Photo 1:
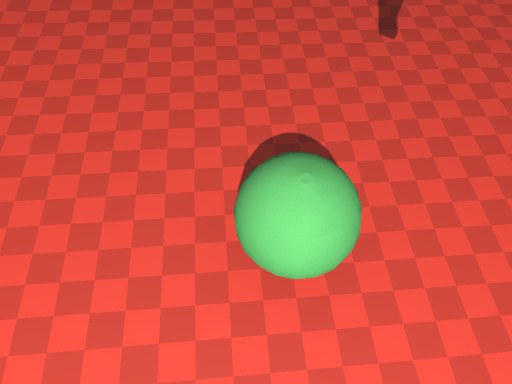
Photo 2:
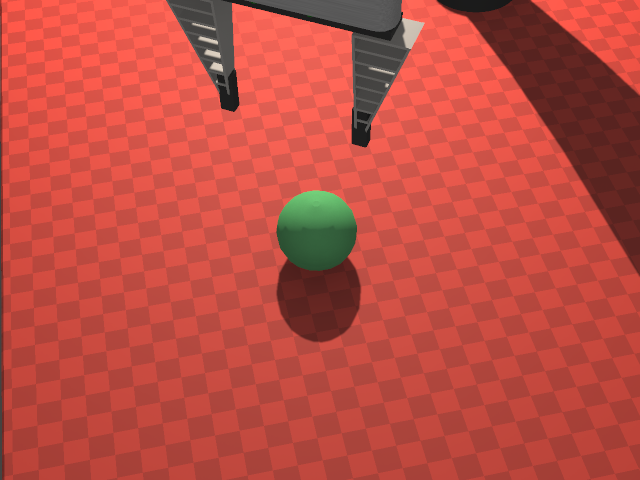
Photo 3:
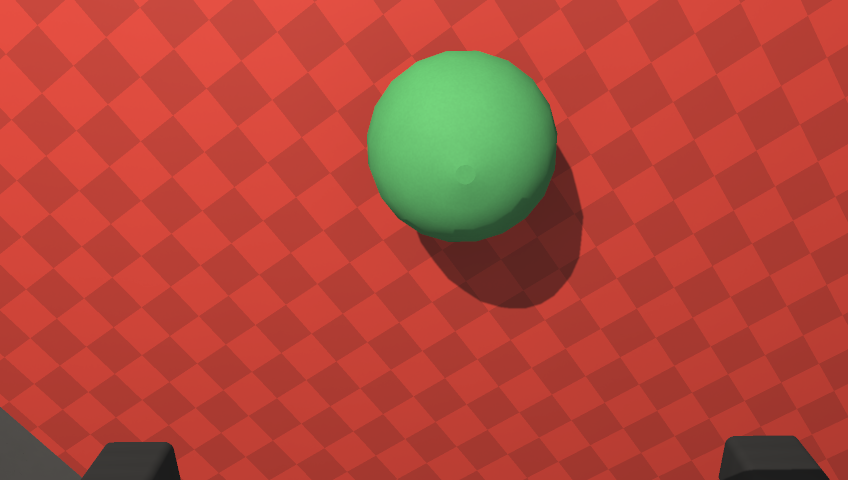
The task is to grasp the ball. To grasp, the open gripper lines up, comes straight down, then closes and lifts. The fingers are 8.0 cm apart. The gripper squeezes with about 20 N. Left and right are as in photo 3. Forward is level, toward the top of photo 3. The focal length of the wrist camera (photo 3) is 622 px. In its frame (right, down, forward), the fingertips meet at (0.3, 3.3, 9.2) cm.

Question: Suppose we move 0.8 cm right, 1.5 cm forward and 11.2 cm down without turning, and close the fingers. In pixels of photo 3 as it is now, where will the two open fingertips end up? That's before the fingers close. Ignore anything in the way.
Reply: (339, 164) and (601, 158)

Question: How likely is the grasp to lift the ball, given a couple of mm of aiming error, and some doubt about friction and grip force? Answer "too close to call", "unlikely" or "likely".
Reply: too close to call

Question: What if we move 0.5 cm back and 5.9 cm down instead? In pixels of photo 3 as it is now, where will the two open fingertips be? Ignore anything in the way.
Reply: (276, 305) and (610, 299)

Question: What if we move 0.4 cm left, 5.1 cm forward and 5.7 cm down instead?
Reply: (231, 65) and (627, 54)
